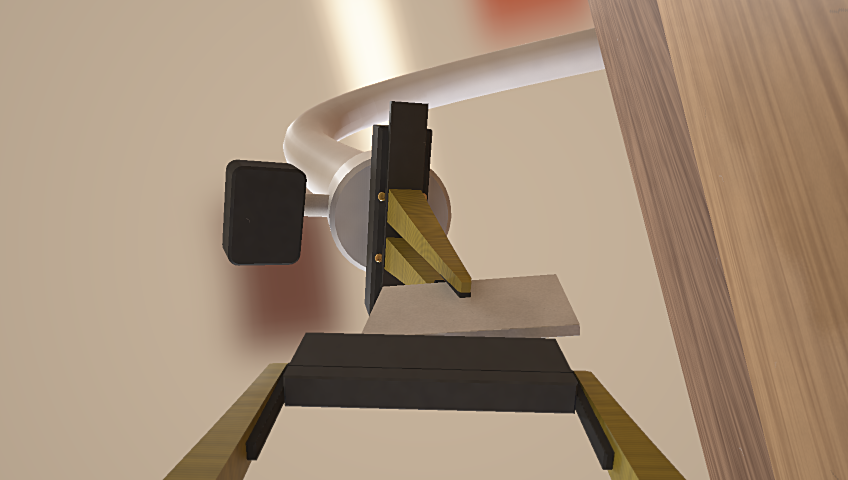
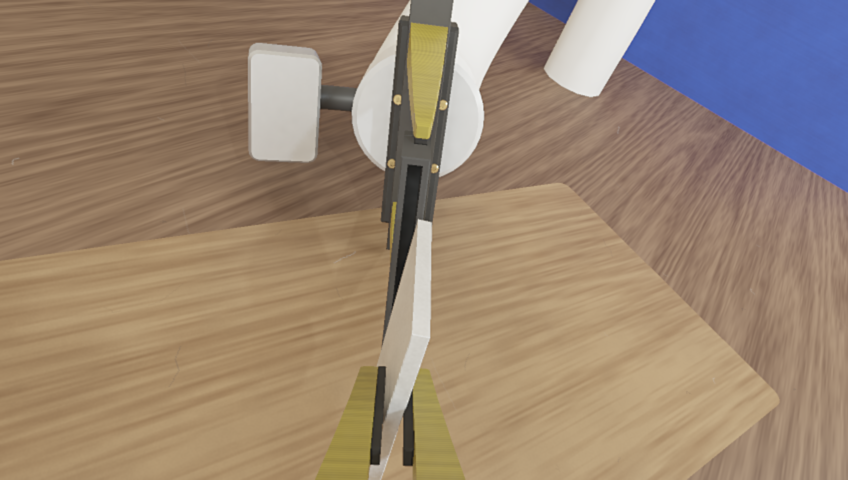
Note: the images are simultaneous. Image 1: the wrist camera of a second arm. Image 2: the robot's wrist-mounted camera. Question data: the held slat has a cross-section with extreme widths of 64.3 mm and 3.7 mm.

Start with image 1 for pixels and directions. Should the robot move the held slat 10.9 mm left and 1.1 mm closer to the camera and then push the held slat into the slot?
No. Tilt the held slat's rear end 4° left, pivoting on its leading end. Turn it 7° counterclockwise, as seen from its rear end. Then make that move, and push it straight in.

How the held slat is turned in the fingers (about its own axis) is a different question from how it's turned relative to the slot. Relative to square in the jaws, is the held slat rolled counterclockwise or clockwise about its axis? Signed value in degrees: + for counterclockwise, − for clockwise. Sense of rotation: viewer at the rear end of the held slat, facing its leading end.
-10
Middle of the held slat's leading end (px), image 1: (467, 337)
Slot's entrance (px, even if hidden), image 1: (430, 348)
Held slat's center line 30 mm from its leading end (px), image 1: (468, 299)
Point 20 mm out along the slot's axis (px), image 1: (430, 319)
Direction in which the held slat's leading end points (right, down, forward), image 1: [-0.08, 0.26, -0.96]
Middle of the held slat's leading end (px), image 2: (398, 310)
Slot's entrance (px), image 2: (403, 265)
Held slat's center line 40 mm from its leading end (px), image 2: (389, 418)
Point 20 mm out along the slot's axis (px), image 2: (400, 303)
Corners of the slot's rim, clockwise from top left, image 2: (407, 164), (423, 165), (400, 349), (387, 348)
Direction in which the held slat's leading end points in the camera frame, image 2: [0.02, -0.54, 0.84]
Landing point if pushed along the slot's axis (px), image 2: (400, 295)
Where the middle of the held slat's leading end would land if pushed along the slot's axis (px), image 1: (469, 349)

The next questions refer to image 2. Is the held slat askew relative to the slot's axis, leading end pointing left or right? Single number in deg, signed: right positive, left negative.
0
